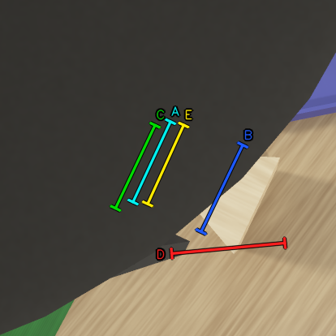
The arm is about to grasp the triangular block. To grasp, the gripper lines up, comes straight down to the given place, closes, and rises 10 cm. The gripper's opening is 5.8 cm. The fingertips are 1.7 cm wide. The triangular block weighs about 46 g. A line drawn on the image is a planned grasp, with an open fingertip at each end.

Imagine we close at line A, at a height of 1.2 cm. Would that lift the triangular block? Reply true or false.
true
